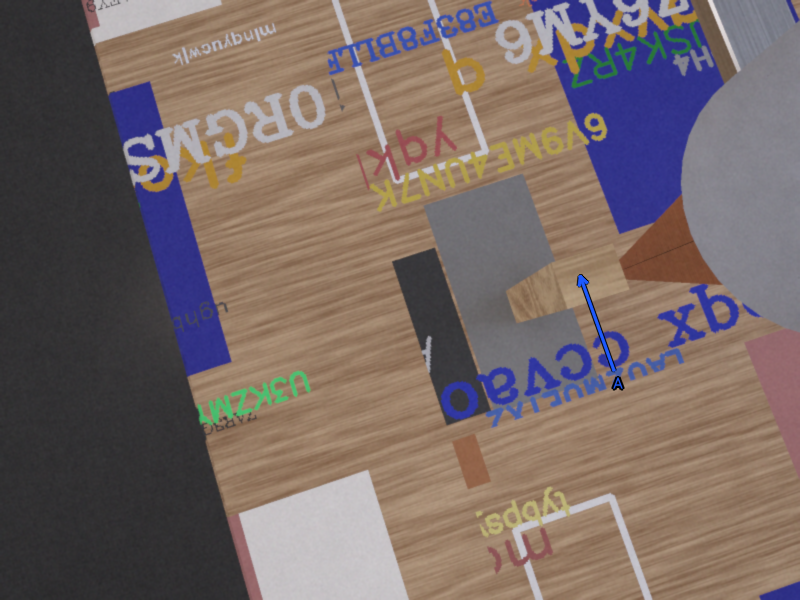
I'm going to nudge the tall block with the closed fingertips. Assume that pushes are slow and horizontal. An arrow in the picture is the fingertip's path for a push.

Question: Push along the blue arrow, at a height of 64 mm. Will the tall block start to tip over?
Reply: Yes
